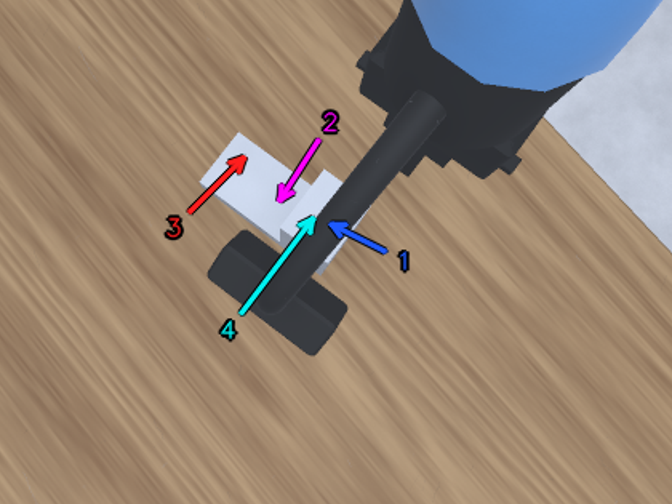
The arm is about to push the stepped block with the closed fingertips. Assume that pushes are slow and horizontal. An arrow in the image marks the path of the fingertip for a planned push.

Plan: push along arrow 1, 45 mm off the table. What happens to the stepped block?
It slides along with almost no turn.
